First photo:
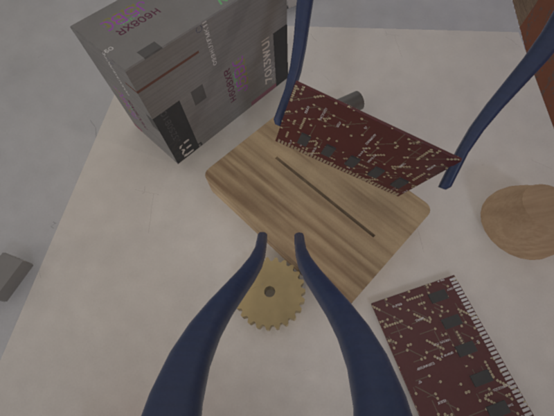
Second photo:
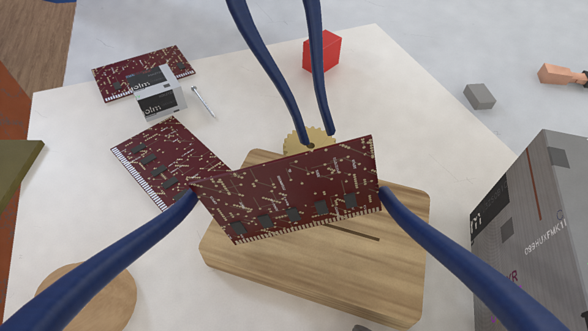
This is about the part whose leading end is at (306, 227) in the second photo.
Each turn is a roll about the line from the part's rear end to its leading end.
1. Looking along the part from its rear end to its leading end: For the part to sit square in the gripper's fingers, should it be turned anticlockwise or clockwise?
Clockwise

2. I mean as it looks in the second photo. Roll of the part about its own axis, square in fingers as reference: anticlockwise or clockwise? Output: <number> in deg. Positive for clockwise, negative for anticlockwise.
-6

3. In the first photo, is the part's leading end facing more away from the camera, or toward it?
Away

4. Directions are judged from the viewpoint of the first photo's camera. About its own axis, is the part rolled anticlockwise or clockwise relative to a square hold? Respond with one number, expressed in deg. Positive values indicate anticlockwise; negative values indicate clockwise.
6
